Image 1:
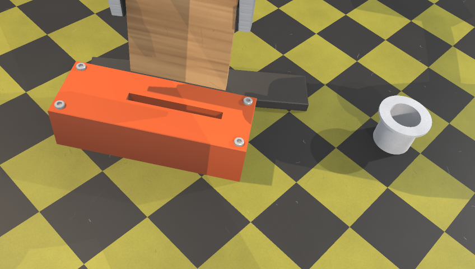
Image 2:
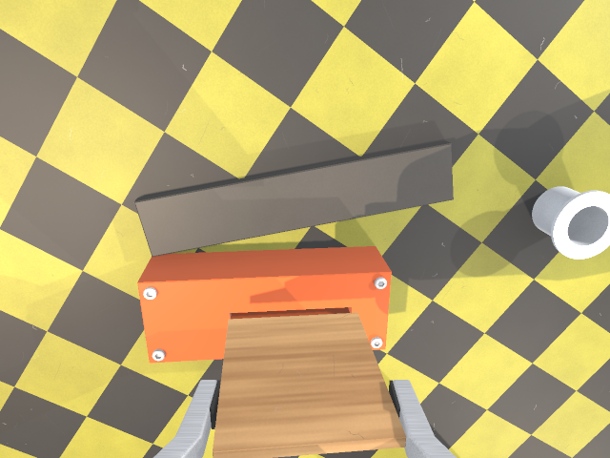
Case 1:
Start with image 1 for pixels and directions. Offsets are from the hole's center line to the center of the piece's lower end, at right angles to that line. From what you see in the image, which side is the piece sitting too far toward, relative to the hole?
The right
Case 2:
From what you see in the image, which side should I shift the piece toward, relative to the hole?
The left
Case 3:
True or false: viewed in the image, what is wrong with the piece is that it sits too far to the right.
True
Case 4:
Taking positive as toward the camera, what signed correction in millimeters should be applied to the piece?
+7.8 mm
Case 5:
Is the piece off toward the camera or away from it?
away
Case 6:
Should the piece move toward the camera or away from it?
toward
